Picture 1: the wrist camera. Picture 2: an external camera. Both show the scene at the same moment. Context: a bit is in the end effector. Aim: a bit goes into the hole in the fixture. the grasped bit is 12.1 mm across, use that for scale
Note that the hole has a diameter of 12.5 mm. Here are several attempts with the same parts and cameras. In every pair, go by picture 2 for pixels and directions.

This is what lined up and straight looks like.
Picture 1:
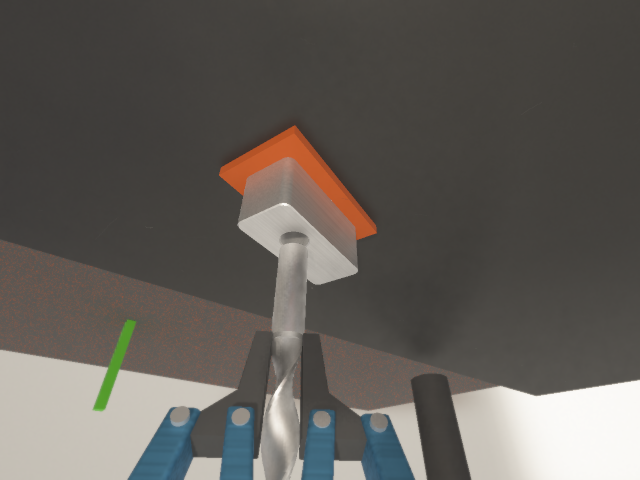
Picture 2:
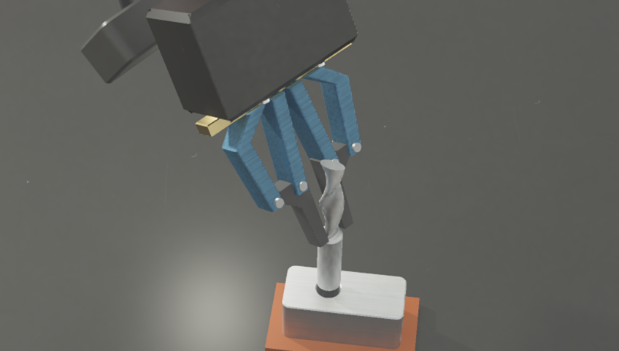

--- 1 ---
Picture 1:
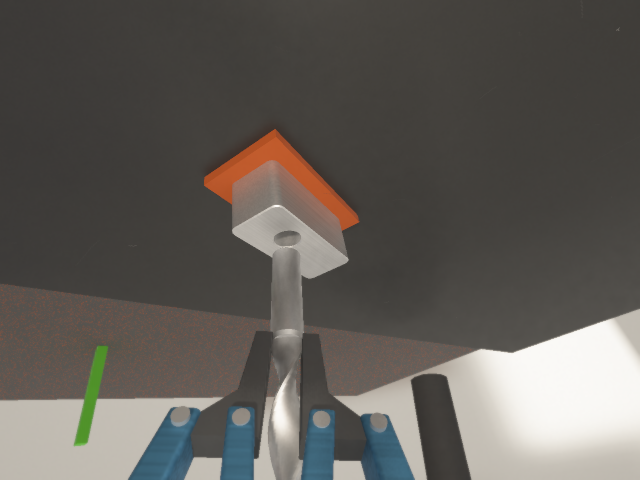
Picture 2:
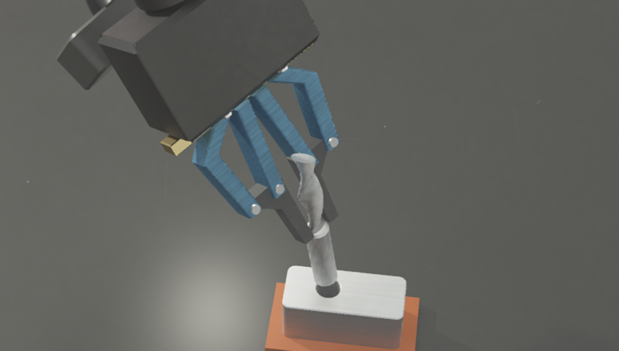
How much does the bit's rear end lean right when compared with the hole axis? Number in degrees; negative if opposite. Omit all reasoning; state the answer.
-8
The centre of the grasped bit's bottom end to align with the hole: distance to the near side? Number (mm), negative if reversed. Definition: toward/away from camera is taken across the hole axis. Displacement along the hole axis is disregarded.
0
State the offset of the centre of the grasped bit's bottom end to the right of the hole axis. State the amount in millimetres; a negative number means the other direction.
-1
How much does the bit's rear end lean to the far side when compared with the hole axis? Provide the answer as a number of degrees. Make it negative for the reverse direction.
+1
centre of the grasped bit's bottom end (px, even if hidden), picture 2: (325, 278)

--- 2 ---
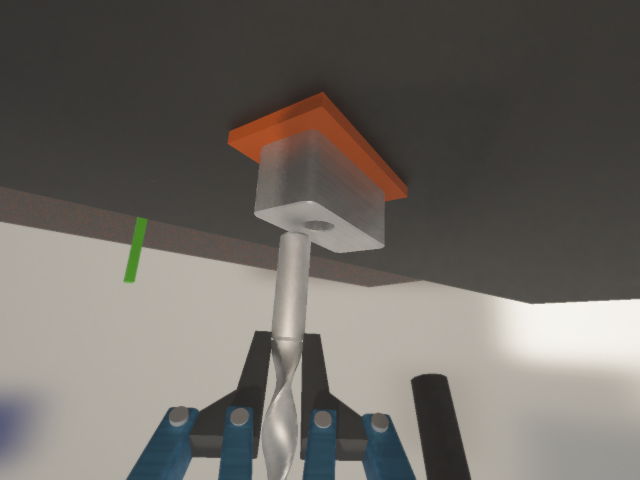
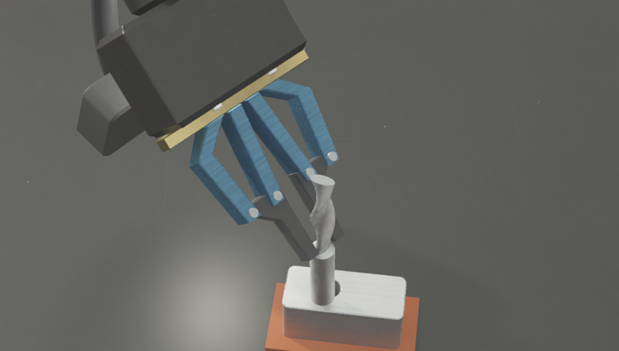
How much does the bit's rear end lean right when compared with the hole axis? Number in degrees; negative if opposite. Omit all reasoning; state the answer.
-1
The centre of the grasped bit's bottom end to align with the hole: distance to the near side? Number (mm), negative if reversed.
-9
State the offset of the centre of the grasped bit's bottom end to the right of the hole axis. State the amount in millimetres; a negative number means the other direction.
-3
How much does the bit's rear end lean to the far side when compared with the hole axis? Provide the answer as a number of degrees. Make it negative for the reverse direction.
0
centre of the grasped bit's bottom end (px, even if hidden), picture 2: (322, 297)

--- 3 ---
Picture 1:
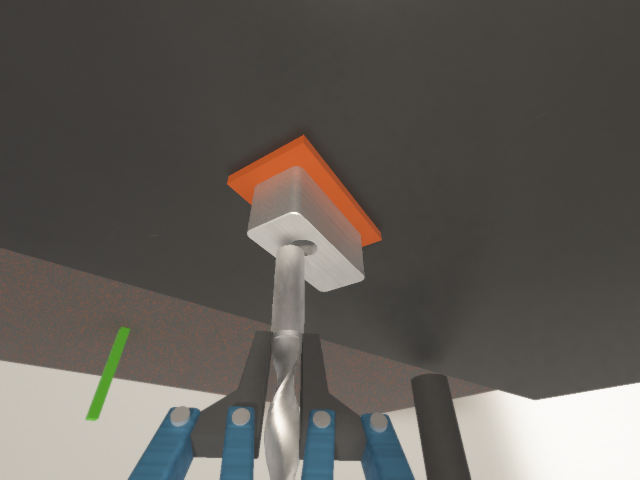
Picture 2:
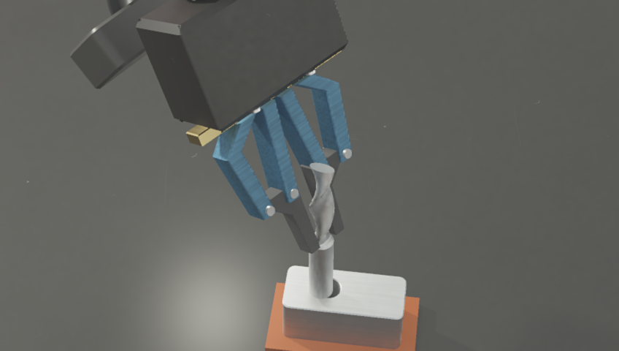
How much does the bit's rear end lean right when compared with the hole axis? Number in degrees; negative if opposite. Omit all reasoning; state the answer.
-1
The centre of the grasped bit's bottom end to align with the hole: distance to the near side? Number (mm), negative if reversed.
-4
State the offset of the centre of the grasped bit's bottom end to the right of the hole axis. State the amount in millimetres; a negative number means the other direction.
-4
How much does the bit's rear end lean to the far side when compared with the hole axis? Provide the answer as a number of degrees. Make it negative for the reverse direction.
+3
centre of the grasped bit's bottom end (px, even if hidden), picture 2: (320, 291)

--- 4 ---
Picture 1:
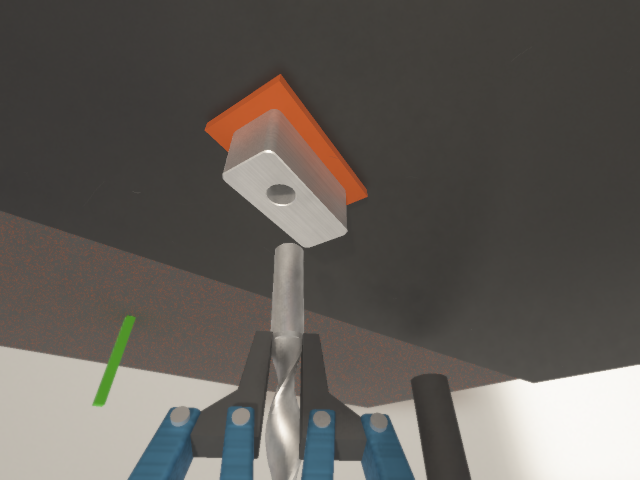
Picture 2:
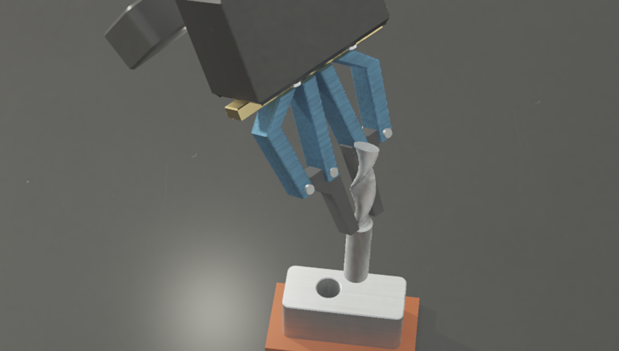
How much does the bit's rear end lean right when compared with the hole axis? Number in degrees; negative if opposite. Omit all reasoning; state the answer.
+1
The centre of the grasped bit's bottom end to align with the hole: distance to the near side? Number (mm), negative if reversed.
-5
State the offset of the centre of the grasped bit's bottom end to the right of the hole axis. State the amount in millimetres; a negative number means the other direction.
+13
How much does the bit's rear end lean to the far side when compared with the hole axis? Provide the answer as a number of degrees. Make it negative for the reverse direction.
+3
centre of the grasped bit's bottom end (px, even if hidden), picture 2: (355, 275)
